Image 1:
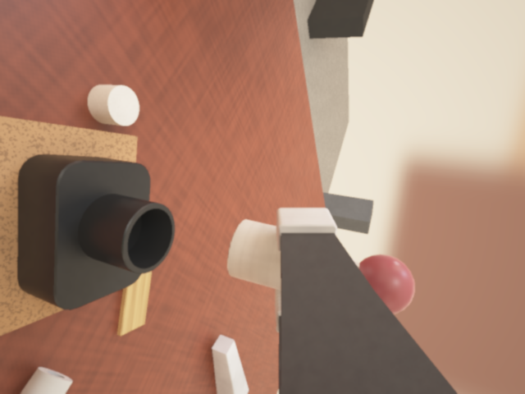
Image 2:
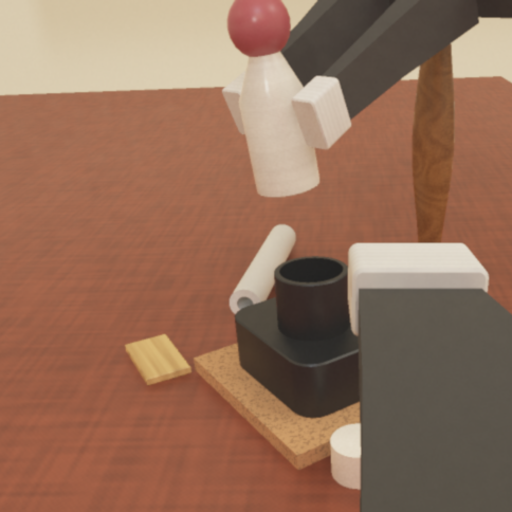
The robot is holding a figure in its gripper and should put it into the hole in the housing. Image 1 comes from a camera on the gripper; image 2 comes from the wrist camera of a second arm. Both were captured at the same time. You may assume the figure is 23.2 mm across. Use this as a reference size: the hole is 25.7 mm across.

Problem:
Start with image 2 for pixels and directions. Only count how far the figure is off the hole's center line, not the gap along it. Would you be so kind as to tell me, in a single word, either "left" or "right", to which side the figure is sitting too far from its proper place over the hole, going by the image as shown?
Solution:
left
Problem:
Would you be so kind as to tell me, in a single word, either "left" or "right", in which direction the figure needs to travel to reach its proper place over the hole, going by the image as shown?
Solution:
right
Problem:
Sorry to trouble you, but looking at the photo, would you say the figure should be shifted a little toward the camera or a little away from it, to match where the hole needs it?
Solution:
away
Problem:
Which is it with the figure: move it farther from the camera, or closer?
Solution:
Move it farther from the camera, 7 mm.
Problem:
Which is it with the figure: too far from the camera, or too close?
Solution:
Too close to the camera, 7 mm.
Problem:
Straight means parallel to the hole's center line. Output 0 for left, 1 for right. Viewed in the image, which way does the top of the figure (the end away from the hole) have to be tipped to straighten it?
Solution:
1
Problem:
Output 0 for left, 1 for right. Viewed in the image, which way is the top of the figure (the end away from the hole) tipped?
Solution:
0
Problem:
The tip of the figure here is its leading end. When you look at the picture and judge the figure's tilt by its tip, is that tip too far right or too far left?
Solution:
The tip is too far right.
